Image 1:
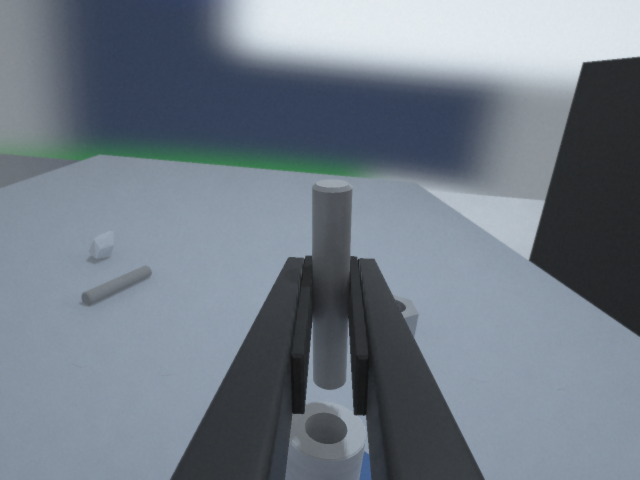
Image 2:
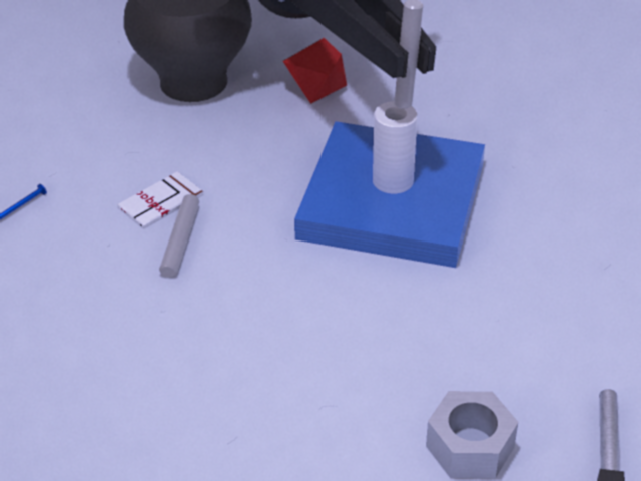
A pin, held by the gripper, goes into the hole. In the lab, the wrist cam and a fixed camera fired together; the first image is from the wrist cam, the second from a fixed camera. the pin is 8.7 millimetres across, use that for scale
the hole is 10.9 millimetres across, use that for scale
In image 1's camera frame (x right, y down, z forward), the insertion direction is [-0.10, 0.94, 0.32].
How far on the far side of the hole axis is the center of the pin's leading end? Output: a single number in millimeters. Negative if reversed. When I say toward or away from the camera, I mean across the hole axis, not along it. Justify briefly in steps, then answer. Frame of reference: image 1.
Image 1: bottom at [329, 380], hole at [326, 427]
Image 2: bottom at [402, 105], hole at [395, 113]
Let g be the gap along the axis, d the offset away from image 1's camera, and s the offset to the right in image 1
s ≈ -0.7 mm
In image 1 it looks 11.2 mm out along the axis: 0.75 g + 0.66 d = 11.2
In image 2 it looks 4.2 mm out along the axis: 0.8 g - 0.55 d - 0.25 s = 4.2
Solving: g = 9.4 mm, d = 6.3 mm
Answer: 6.3
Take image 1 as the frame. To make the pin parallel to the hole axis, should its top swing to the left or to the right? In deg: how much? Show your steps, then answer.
Bottom at [329, 380]
50 mm back along its center line: [332, 195]
If it were straight, that would be at [353, 192]
The difference has a component of 20.8 px to the left
At about 4.55 px/mm, that's 20.8 / 4.55 = 4.6 mm
Its top leans asin(4.6 / 50) = 5° that way, so its bottom points to the right
Answer: Right, 5°
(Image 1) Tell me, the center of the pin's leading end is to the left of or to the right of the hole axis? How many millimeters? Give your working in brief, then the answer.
Bottom at [329, 380], hole at [326, 427]
Gap along the axis ≈ 9.4 mm
Pushed straight in, it lands at [325, 410]
Its miss has a component of 2.5 px to the left
Scale that way ≈ 3.86 px/mm
Offset = 2.5 / 3.86 = 0.6 mm
Answer: Left, 0.6 mm
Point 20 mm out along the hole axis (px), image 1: [334, 360]
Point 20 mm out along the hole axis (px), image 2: [397, 79]
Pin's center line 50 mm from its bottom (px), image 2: [413, 8]
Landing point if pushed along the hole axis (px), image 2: [402, 120]
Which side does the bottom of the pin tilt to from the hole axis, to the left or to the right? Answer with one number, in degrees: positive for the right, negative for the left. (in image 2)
-3
